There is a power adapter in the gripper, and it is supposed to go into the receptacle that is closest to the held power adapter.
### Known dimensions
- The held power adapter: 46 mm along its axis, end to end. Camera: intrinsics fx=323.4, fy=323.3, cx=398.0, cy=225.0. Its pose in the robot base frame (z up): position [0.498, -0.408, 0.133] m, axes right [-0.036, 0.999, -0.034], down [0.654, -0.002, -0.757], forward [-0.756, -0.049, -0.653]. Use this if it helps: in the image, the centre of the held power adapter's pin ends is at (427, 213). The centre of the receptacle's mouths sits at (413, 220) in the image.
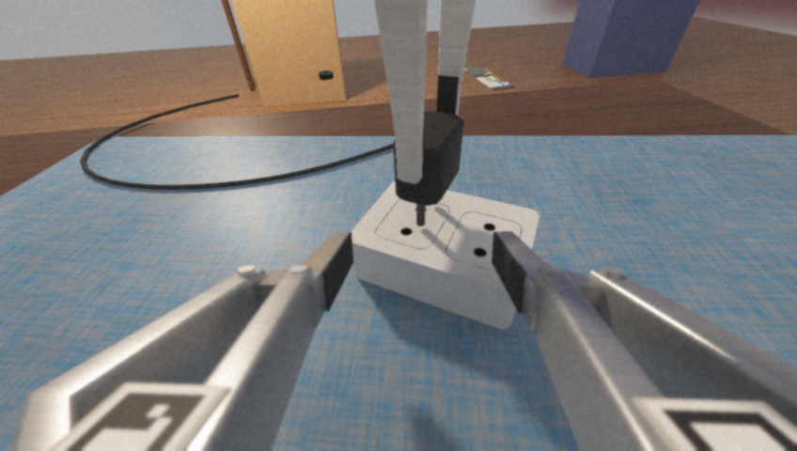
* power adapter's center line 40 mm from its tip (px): (429, 141)
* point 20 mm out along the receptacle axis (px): (413, 187)
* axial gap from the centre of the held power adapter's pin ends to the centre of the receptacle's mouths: 1.9 mm
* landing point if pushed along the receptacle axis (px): (427, 216)

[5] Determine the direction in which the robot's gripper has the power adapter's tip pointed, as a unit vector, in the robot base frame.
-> [0.00, 0.00, -1.00]

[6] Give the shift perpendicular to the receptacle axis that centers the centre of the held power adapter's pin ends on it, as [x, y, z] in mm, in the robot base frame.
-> [3.1, -7.1, 0.0]

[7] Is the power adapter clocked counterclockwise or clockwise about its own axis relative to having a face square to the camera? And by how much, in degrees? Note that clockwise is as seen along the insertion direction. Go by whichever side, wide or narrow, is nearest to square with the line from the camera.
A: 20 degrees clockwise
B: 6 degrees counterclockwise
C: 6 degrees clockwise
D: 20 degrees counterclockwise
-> A

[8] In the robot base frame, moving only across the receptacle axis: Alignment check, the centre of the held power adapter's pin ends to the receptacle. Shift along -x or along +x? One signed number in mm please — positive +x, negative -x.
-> +3.1

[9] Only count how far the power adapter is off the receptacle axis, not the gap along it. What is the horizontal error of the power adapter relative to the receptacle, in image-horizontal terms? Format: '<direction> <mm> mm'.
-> right 7.0 mm

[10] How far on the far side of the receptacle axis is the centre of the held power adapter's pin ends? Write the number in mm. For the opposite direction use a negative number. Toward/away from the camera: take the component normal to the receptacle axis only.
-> +3.3

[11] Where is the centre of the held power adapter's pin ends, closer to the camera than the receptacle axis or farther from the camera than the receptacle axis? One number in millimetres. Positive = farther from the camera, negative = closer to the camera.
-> +3.3
